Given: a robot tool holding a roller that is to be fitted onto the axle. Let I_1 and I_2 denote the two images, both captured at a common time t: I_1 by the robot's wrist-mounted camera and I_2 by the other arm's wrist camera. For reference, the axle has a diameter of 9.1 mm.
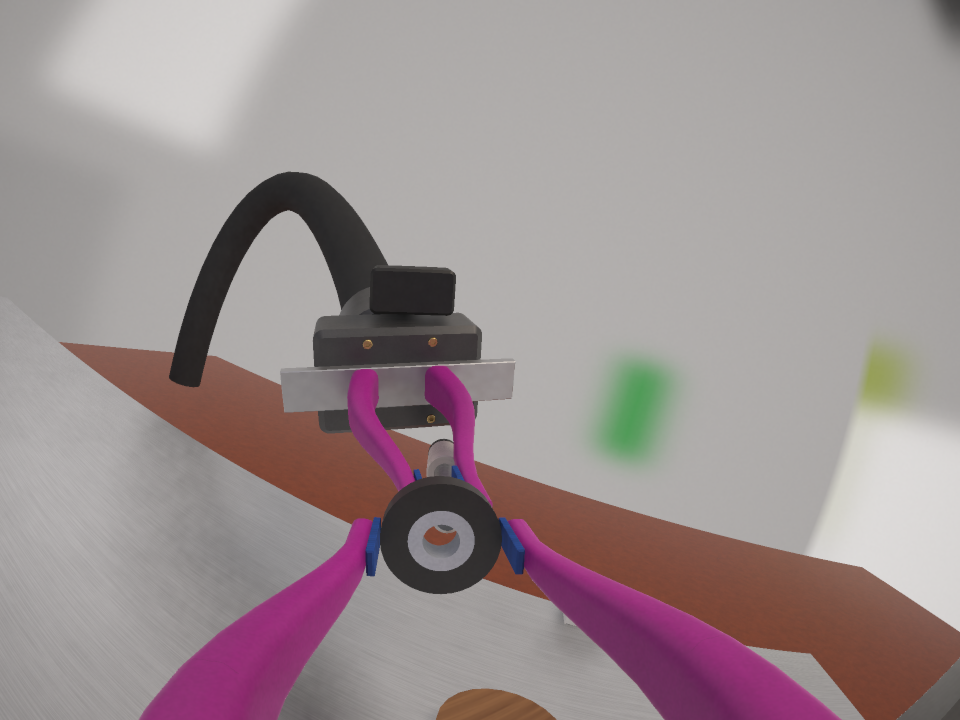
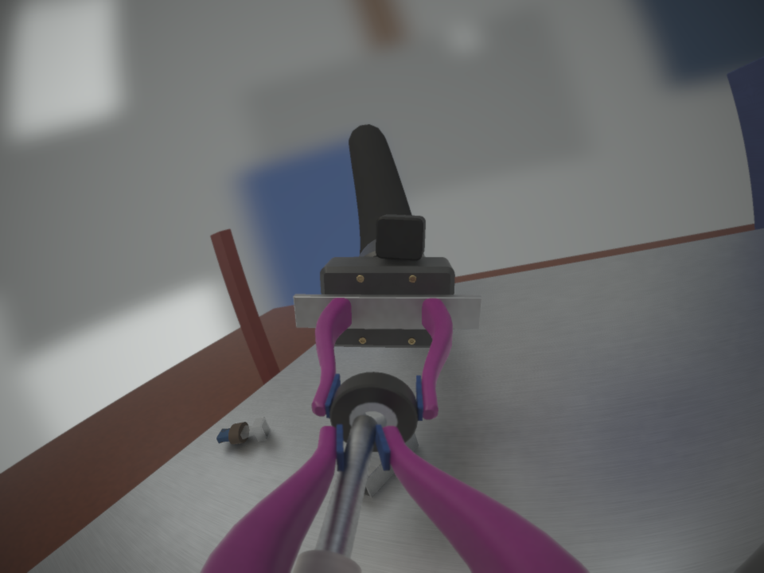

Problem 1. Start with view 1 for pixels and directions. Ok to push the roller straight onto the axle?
Not yet. Swing the roller's tail end 3° left, pivoting on its leading end. Move the roller 2.4 mm right and 1.7 mm towards the camera. Then push it straight on.

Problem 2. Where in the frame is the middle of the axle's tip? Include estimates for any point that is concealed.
(447, 521)

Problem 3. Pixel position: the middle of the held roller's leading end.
(439, 529)

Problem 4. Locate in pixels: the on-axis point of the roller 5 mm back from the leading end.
(440, 535)

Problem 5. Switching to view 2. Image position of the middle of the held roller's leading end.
(373, 421)

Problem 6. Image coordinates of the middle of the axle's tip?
(365, 422)

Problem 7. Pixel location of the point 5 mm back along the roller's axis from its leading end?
(374, 414)

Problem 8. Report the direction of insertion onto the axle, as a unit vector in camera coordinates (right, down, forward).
[-0.11, 0.29, -0.95]

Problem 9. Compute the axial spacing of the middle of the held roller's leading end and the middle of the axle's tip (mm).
2.8 mm

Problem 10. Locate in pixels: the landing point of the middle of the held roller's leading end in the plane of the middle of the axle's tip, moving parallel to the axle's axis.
(372, 426)

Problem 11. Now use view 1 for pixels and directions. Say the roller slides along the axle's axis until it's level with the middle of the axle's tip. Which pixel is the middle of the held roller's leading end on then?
(439, 526)

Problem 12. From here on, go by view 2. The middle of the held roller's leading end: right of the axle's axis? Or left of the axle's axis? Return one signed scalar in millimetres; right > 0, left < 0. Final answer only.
2.7

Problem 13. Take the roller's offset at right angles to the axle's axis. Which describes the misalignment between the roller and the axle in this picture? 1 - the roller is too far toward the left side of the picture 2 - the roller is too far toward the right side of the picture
2
